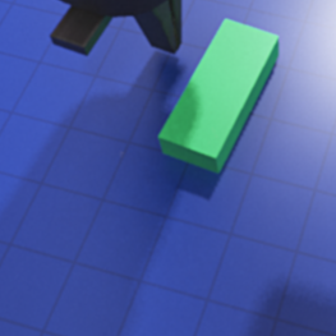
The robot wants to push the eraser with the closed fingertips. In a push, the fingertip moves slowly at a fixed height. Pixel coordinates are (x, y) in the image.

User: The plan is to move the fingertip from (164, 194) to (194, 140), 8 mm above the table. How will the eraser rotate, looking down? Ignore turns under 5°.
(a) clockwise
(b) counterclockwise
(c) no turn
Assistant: c
